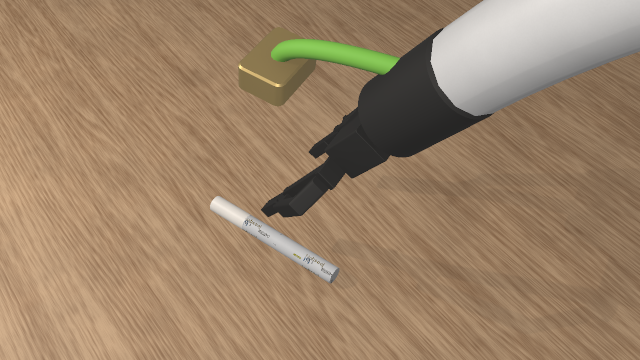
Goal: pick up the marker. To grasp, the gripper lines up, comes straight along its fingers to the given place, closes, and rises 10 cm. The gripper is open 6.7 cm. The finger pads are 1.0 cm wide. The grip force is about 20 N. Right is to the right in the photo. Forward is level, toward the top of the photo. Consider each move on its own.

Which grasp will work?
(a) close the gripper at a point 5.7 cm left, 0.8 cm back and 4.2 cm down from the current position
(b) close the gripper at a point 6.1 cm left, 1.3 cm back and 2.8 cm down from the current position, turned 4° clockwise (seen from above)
(a)

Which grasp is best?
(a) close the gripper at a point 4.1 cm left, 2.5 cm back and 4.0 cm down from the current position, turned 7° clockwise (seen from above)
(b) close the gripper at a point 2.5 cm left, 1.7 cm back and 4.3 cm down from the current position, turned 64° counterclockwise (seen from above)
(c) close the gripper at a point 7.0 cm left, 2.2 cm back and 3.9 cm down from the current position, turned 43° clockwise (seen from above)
(a)

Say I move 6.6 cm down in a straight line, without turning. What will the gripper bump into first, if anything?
The marker

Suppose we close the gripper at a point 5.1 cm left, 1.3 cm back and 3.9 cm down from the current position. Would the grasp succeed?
Yes

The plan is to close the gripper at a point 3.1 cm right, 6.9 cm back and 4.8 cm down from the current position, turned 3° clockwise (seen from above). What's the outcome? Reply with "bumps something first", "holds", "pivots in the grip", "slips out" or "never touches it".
bumps something first
